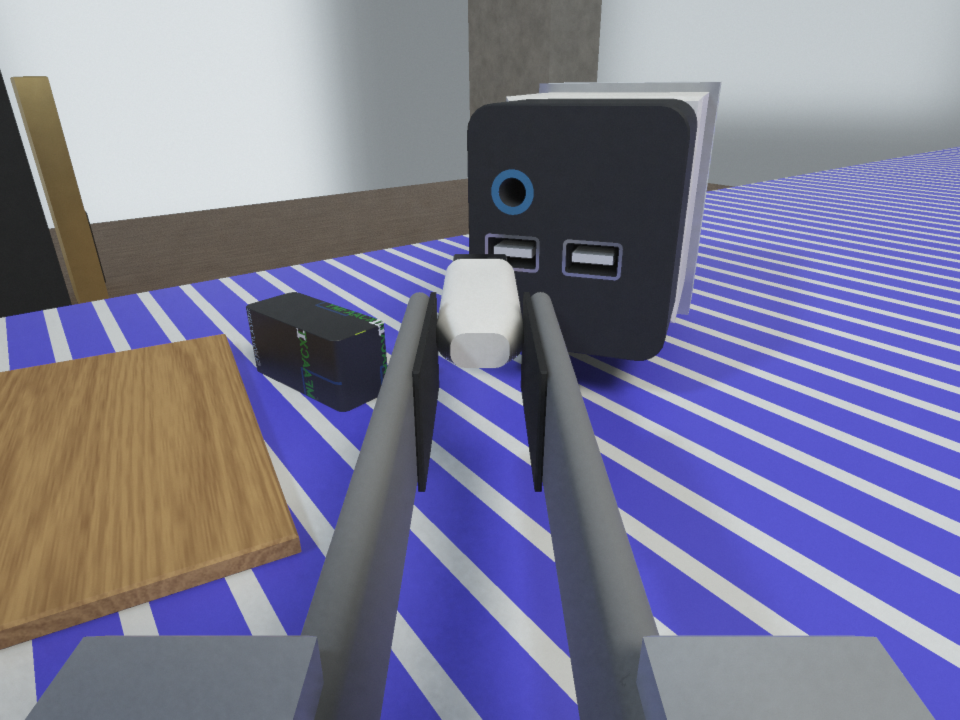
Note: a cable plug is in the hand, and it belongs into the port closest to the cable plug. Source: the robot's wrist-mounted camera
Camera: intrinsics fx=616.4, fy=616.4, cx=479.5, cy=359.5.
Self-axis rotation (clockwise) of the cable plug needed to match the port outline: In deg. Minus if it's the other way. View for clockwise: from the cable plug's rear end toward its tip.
-1
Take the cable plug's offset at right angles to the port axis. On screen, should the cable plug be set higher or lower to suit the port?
higher
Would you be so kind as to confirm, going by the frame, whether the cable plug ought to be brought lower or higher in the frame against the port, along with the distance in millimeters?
Higher, 0.6 mm
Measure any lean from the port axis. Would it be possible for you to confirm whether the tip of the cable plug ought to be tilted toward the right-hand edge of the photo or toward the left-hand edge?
It ought to be tilted toward the right-hand edge.
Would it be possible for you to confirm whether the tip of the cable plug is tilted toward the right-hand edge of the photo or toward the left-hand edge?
It is tilted toward the left-hand edge.
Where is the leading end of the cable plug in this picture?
[479, 268]
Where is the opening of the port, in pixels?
[511, 253]
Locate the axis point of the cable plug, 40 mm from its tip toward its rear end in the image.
[479, 331]
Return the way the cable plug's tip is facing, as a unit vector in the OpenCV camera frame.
[0.00, -0.41, 0.91]
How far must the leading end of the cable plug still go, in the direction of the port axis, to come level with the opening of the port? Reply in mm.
13.7 mm
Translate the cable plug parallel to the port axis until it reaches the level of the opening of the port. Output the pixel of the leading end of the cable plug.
[498, 254]
